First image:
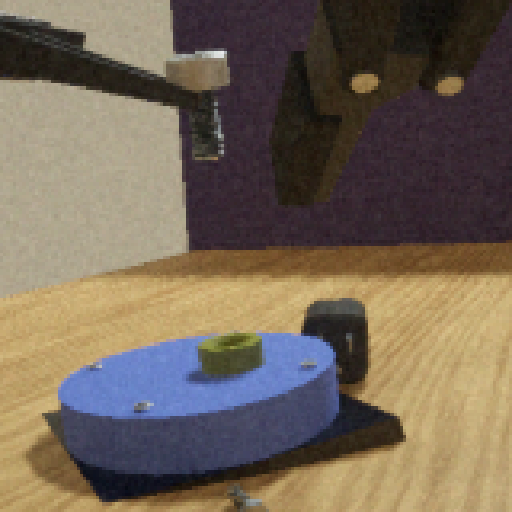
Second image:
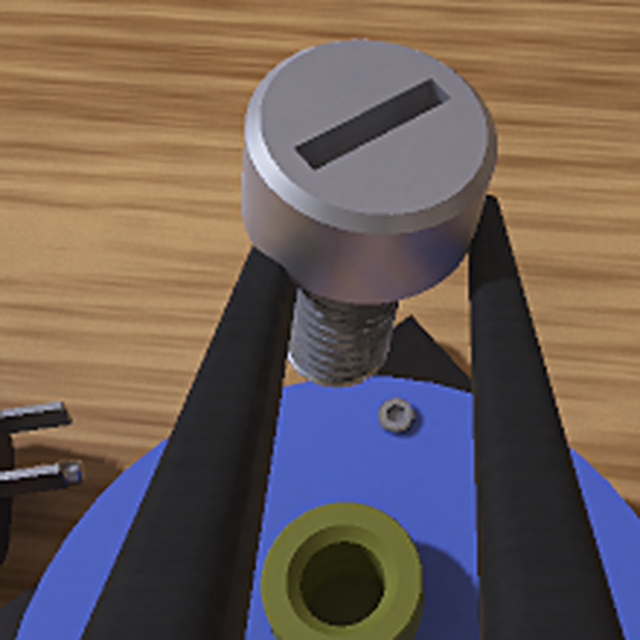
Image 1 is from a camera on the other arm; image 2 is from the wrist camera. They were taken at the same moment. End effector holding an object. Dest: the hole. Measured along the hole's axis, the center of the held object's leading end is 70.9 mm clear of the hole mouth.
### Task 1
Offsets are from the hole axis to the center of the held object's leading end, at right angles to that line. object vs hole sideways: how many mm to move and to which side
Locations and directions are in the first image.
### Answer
2.3 mm, left

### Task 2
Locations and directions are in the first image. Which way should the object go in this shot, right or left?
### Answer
It should go left.

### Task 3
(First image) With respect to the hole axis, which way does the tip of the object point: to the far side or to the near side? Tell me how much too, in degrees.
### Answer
10° to the far side

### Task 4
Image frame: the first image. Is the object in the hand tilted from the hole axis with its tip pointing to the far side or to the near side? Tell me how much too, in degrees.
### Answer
10° to the far side

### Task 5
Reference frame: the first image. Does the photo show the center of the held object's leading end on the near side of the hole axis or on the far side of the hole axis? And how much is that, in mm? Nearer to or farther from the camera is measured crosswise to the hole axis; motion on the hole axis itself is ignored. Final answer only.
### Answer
4.3 mm to the near side
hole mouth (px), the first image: [229, 340]
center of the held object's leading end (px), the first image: [209, 156]
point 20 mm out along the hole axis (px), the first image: [222, 290]
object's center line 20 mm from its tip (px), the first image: [201, 103]
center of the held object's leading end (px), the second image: [335, 343]
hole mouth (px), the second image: [342, 579]
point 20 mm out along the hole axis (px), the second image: [333, 533]
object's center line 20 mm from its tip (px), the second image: [354, 239]
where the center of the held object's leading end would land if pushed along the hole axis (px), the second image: [365, 556]
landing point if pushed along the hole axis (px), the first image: [235, 342]
